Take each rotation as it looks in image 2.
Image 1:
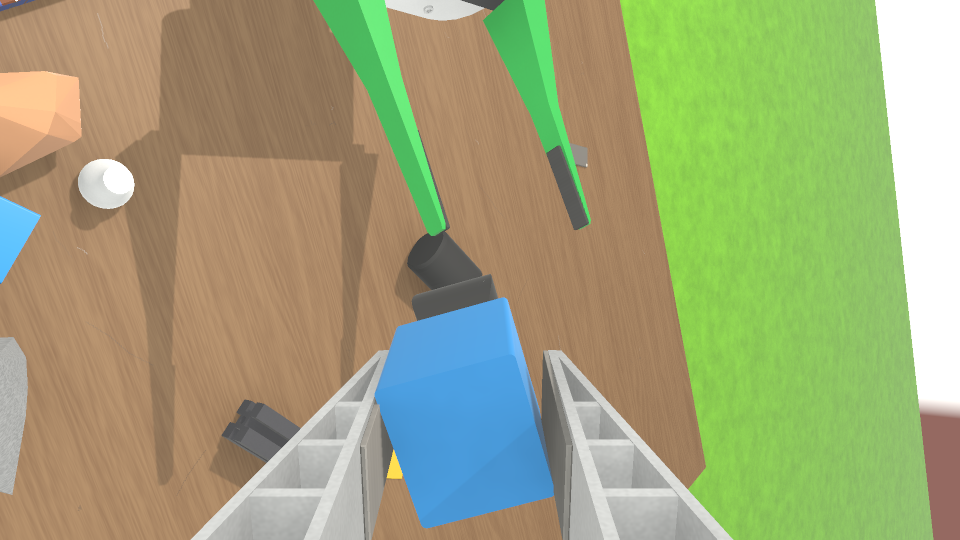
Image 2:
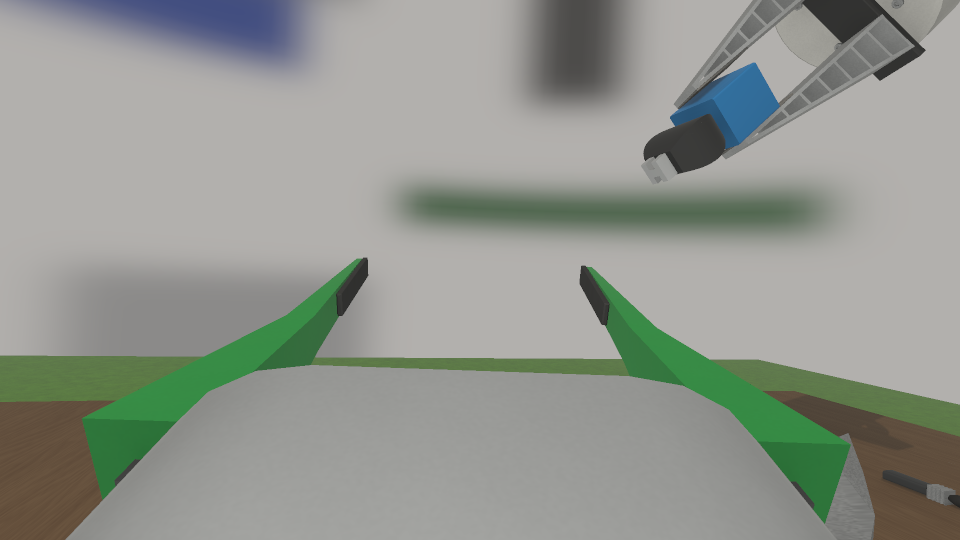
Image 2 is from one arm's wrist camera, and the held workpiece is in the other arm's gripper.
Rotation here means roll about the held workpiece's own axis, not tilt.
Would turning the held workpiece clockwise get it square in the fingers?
no
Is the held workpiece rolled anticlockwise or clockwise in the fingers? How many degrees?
16° clockwise
